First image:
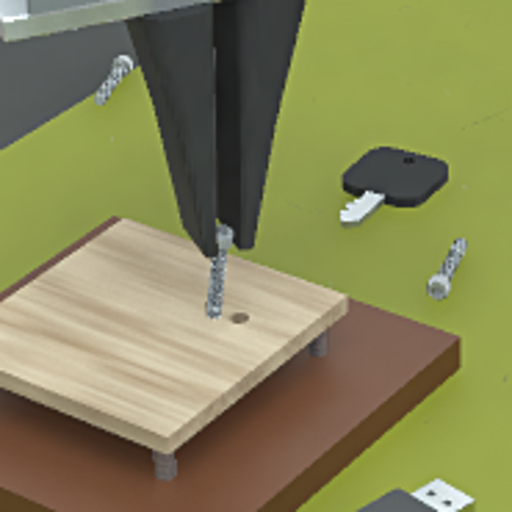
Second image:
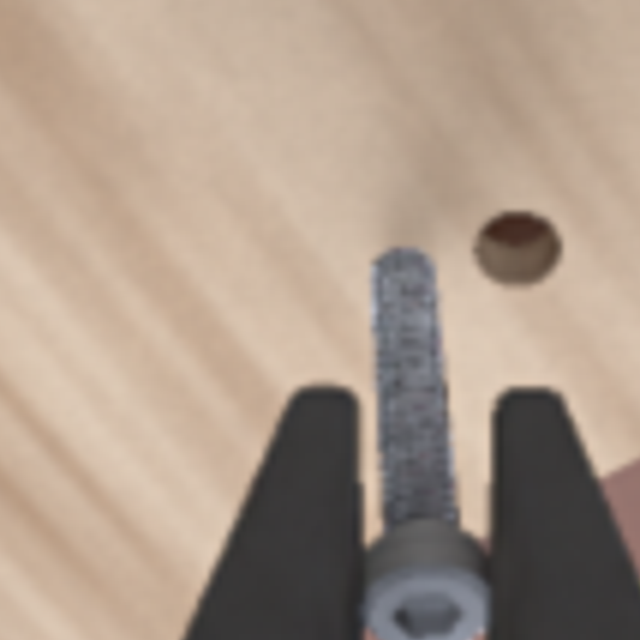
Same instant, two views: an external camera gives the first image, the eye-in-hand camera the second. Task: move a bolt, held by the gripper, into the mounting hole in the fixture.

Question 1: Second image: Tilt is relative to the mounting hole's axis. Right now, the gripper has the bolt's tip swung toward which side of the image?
Left
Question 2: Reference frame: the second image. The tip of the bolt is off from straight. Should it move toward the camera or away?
away
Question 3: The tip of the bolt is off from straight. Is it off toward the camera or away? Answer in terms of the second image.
toward
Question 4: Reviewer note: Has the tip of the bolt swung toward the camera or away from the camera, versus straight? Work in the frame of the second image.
The tip has swung 8.2° toward the camera.
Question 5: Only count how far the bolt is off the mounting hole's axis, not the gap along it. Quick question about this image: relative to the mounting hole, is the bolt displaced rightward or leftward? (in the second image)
It's displaced leftward.
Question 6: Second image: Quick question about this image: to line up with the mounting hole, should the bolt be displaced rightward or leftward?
It should be displaced rightward.
